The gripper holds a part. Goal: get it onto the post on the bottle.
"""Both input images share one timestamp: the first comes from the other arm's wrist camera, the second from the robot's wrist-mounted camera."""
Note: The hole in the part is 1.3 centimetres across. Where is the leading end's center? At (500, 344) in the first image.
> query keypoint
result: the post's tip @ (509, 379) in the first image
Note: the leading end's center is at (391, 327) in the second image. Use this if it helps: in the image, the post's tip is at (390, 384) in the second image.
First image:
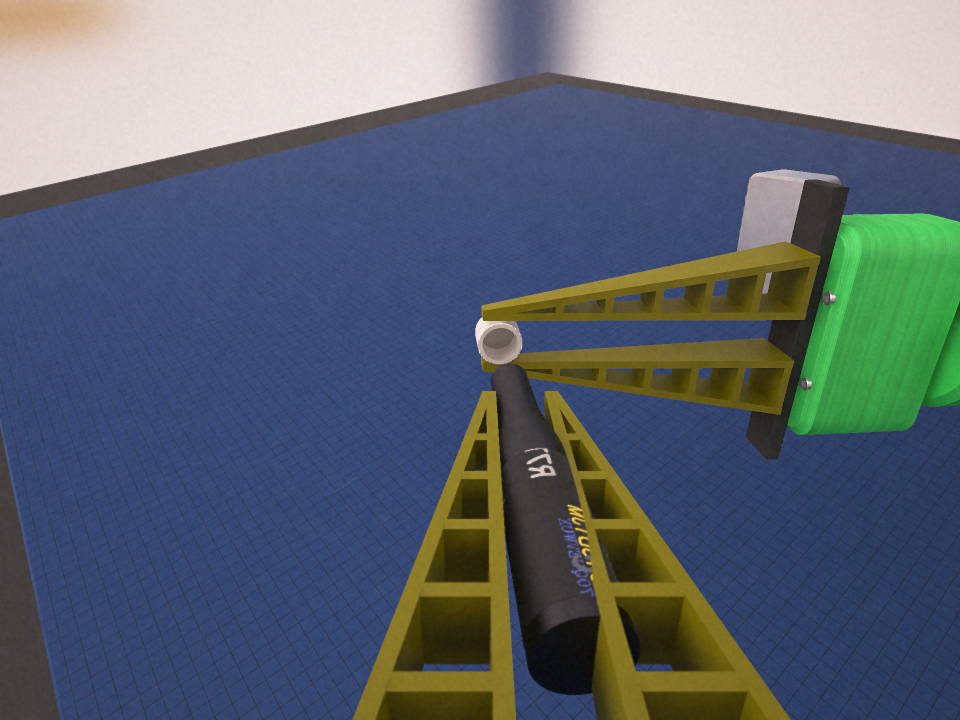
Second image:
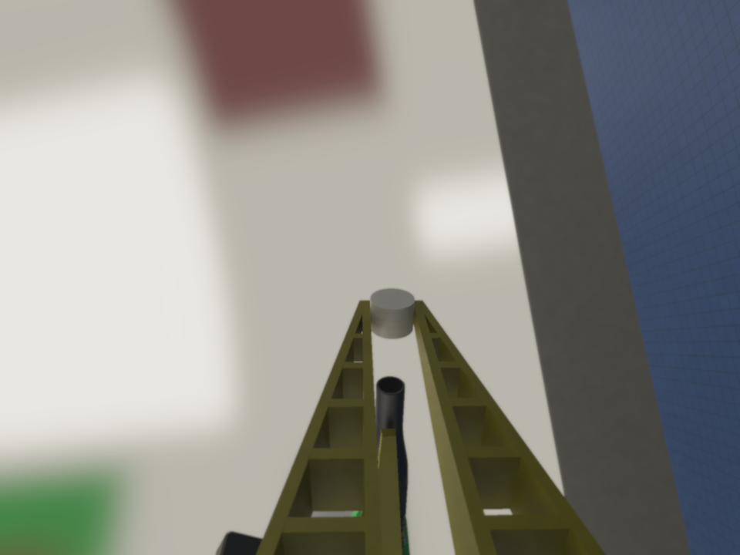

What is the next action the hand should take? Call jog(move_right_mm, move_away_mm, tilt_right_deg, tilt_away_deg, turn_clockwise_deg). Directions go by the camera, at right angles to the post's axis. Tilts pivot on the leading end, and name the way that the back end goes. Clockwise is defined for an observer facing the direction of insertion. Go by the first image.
jog(-0.2, 0.4, 0, 0, 0)
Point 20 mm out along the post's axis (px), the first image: (502, 353)
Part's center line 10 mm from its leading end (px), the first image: (497, 333)
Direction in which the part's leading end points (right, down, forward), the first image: [0.08, 0.43, -0.90]
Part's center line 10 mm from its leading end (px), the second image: (392, 304)
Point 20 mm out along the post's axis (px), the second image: (392, 343)
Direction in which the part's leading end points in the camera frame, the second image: [-0.01, 0.90, 0.43]
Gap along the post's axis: 27 mm
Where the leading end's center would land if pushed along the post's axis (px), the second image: (389, 385)
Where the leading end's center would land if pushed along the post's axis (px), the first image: (509, 378)
